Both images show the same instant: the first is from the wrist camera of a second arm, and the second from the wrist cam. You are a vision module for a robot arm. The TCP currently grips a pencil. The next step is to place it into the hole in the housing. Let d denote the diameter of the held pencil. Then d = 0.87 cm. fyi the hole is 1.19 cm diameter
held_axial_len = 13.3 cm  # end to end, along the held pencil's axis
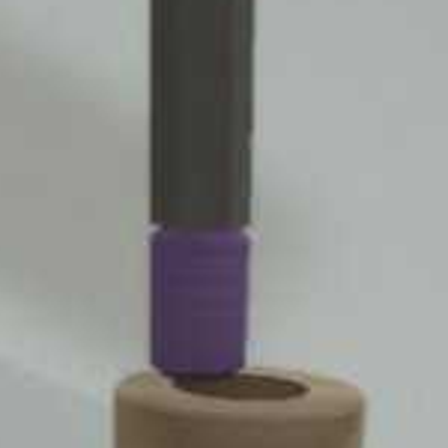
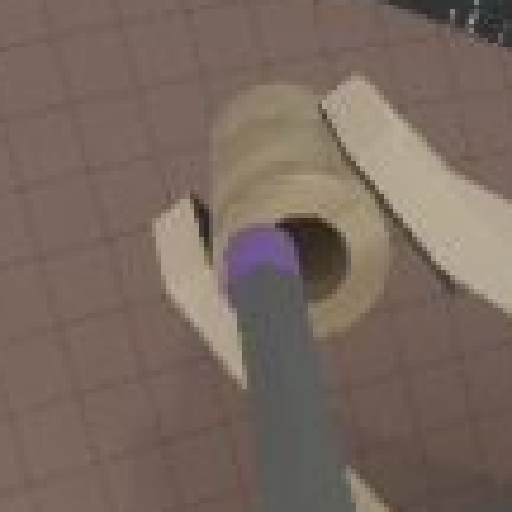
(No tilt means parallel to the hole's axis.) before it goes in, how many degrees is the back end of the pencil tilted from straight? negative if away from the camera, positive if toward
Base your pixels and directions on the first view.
+3°
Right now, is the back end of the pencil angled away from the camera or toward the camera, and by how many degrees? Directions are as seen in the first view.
Toward the camera, 3 degrees
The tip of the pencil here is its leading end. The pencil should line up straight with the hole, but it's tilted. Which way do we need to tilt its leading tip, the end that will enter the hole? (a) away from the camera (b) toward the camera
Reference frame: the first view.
b
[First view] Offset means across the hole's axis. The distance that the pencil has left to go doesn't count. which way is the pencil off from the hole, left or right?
left
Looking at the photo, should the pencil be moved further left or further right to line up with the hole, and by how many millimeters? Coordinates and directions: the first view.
Further right, 4 mm
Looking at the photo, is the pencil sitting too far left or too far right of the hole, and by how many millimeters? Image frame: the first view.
Too far left, 4 mm
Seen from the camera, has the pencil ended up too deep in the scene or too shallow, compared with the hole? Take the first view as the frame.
Too deep
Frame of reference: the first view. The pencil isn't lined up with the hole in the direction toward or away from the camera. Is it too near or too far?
Too far
